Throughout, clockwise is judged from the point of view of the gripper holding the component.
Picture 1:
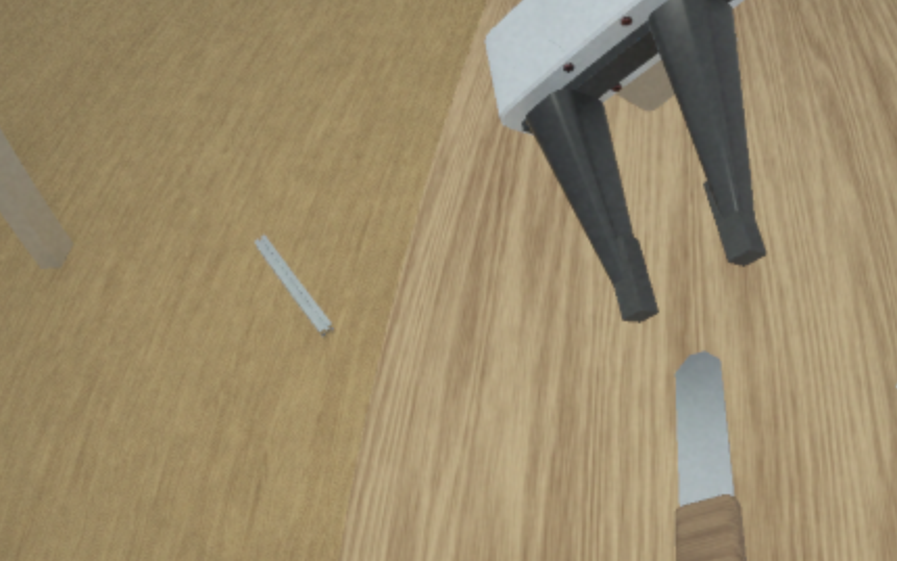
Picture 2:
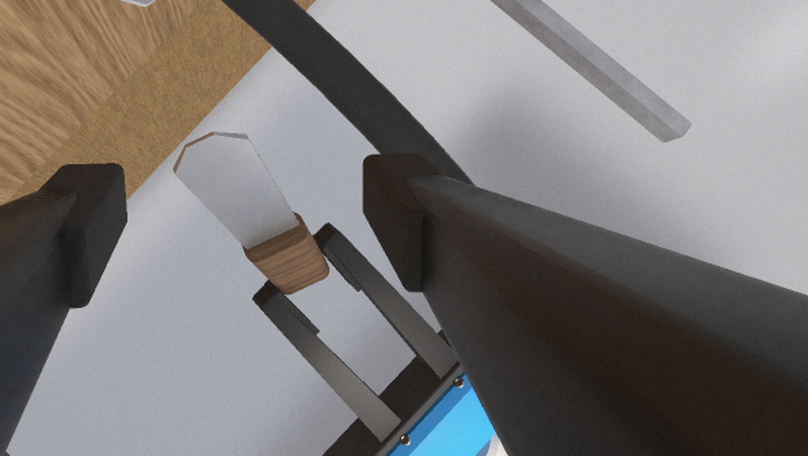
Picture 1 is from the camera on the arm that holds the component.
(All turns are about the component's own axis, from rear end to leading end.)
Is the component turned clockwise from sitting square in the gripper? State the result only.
no

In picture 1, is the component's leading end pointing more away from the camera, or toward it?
away

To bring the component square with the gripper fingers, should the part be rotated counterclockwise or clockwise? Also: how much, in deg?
20° clockwise
